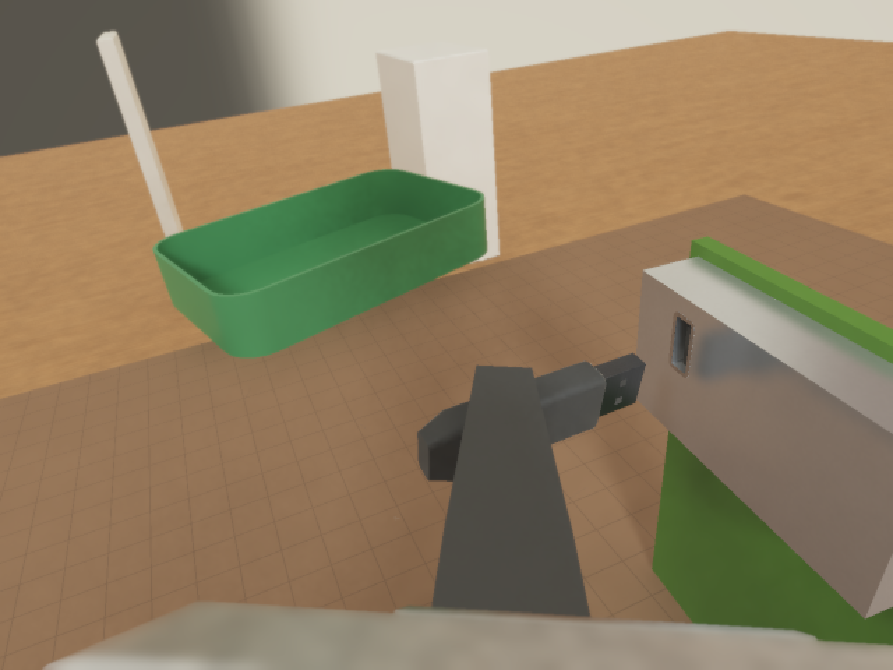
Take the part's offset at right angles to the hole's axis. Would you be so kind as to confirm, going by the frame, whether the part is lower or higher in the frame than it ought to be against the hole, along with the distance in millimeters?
Lower, 4.0 mm
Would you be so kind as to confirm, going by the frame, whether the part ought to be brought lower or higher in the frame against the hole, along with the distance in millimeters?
Higher, 4.0 mm
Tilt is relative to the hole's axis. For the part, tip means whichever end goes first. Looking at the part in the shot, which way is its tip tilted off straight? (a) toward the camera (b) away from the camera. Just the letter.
b
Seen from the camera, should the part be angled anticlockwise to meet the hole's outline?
Yes
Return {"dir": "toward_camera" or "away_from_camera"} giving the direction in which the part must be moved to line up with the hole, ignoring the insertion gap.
{"dir": "toward_camera"}
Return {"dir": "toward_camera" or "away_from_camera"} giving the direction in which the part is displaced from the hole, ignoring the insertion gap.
{"dir": "away_from_camera"}
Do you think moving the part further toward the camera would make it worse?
No
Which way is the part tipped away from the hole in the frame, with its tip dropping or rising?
rising
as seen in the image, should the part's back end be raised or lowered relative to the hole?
it should be raised.
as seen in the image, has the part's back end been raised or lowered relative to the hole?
it's been lowered.
